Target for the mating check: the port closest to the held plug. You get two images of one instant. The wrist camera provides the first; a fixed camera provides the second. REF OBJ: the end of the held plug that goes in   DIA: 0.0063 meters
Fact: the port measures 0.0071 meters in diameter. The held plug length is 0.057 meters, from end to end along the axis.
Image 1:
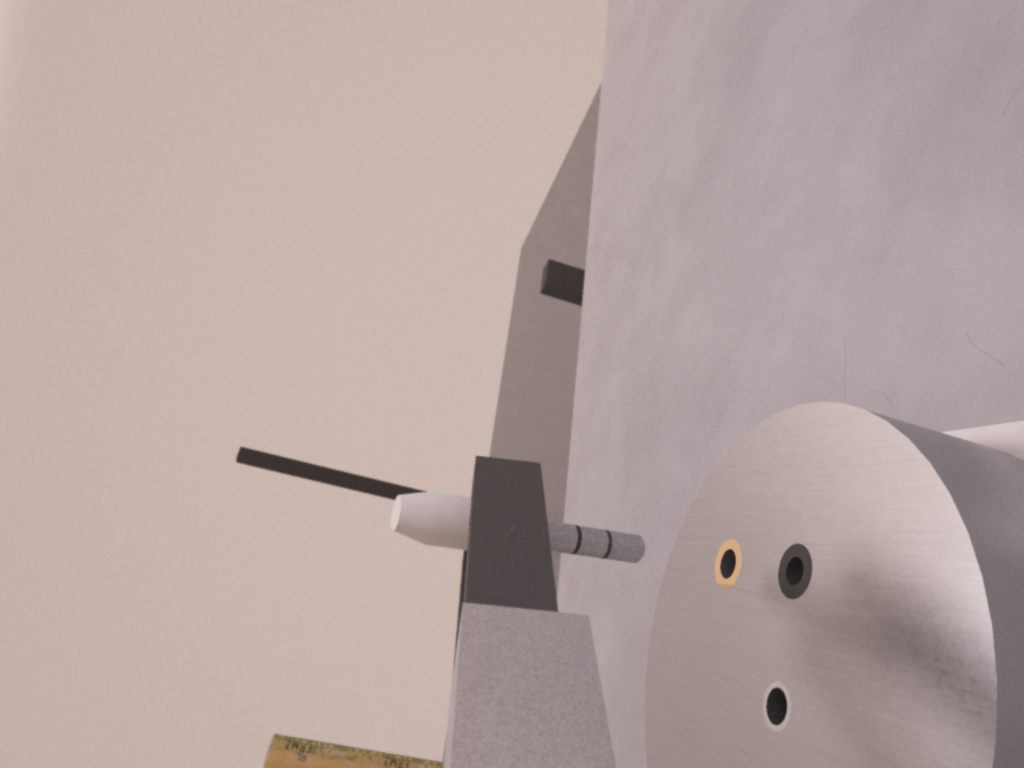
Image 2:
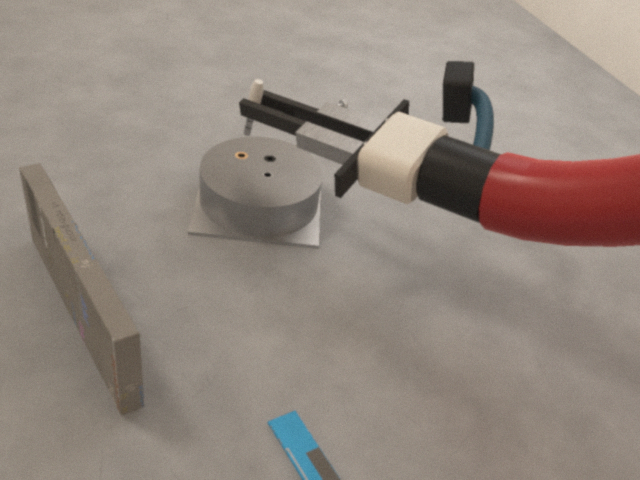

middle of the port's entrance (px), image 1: [728, 563]
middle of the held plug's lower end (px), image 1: [640, 549]
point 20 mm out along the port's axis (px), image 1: [651, 545]
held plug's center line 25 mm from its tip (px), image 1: [539, 534]
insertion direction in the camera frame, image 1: [0.94, 0.26, 0.20]
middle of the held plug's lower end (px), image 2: [246, 134]
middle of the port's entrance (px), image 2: [241, 155]
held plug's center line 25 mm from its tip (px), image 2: [251, 112]
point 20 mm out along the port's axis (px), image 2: [242, 136]
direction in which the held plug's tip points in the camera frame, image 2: [-0.25, 0.68, 0.69]
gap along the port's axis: 24.2 mm
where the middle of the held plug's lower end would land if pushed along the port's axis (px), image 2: [245, 156]
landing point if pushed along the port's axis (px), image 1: [735, 572]
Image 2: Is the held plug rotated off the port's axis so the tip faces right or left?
left
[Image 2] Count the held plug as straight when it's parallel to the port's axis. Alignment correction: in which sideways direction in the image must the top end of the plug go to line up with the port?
Left
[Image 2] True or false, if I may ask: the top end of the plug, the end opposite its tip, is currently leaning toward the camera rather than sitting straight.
True
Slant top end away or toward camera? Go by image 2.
away
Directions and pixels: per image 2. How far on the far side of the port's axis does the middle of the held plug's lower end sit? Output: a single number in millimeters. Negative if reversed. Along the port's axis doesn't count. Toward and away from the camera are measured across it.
-2.0
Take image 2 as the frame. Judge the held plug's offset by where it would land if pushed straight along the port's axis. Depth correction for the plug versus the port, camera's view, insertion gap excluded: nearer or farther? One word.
farther
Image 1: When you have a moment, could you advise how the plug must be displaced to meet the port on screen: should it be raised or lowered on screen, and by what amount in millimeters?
Raised, 1.6 mm
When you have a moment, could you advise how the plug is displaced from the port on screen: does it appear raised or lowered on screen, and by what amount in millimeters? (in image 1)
Lowered, 1.6 mm
